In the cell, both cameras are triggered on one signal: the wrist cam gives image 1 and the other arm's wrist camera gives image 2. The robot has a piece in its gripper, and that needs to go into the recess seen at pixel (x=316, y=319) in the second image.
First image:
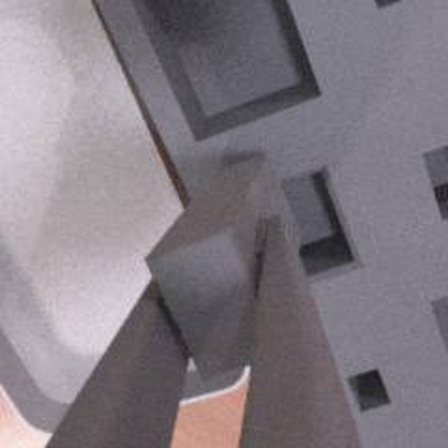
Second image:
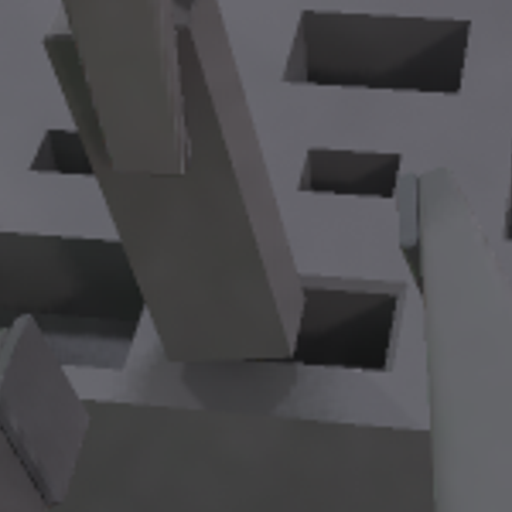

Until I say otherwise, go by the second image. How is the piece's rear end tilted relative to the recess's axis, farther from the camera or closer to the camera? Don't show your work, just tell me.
farther
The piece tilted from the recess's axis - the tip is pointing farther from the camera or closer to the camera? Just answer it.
closer
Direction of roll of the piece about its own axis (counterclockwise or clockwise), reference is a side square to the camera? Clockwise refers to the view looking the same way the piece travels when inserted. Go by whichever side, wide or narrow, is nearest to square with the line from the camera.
clockwise
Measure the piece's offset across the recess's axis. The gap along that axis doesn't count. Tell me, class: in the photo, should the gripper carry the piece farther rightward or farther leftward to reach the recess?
It should carry it farther rightward.
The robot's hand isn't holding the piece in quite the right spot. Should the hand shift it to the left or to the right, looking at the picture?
It should shift it to the right.
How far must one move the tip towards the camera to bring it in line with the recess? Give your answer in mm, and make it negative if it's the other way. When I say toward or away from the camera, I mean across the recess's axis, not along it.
-4.9
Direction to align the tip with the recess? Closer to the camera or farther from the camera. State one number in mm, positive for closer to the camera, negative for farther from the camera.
-4.9
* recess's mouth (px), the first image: [304, 232]
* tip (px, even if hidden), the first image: [258, 204]
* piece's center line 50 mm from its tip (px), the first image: [235, 258]
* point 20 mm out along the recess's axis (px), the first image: [304, 263]
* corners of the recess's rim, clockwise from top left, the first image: [250, 198], [321, 173], [355, 264], [288, 286]
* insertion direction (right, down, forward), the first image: [0.00, -0.46, 0.89]
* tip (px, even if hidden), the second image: [238, 332]
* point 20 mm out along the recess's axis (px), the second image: [311, 249]
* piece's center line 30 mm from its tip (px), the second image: [200, 221]
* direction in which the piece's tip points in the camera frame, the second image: [0.18, 0.72, 0.67]
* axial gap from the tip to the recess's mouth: 3.4 mm
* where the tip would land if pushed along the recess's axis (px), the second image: [239, 344]
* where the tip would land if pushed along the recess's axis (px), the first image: [258, 199]
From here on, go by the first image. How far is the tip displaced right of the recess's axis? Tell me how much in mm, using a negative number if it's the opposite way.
-13.9
